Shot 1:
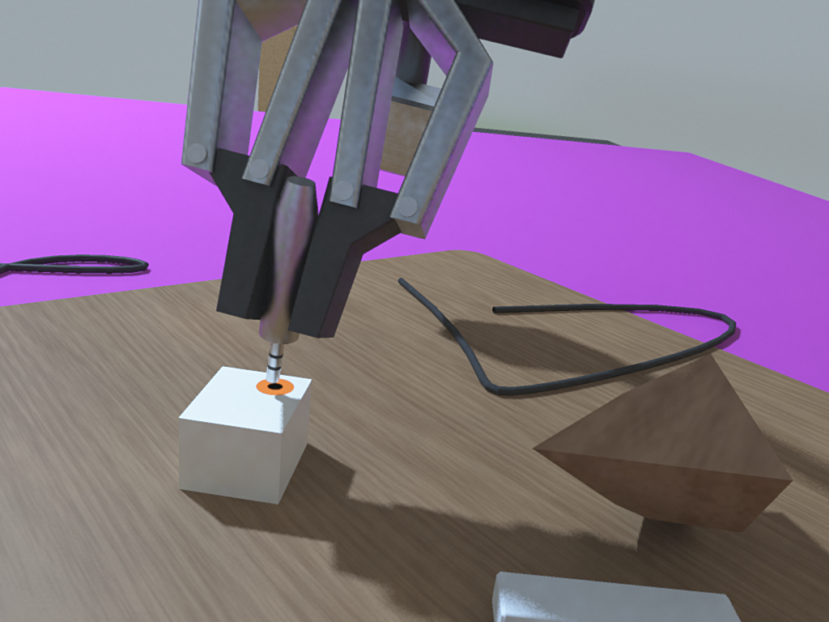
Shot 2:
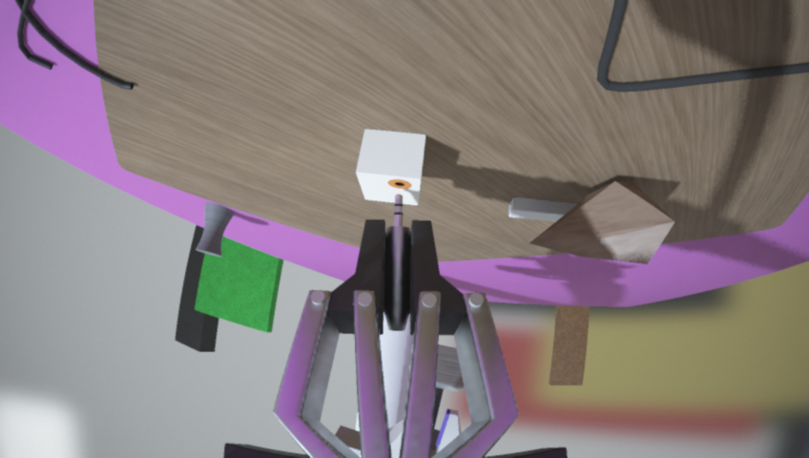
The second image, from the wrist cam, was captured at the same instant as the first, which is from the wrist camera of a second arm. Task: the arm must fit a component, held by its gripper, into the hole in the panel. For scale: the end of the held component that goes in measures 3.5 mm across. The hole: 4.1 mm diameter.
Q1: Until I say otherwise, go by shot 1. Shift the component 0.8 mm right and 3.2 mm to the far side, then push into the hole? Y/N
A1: No. Swing the component's back end 5 deg left and 7 deg to the far side, pivoting on its tip. Then make that move, and guide it straight in.
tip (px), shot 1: [272, 380]
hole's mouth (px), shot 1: [275, 386]
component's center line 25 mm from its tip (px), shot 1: [284, 295]
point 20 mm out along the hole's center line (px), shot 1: [278, 316]
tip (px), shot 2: [398, 194]
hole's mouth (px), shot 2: [399, 184]
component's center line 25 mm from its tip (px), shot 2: [397, 255]
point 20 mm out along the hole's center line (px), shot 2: [392, 231]
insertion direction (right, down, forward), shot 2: [0.12, -0.95, 0.28]
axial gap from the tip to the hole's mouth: 3.3 mm
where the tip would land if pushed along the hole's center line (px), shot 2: [399, 187]
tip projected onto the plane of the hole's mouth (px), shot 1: [271, 392]
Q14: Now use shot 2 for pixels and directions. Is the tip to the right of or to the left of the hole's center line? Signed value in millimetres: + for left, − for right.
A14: -0.3
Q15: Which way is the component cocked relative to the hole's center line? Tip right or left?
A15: left
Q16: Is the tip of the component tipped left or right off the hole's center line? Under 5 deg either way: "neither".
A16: left
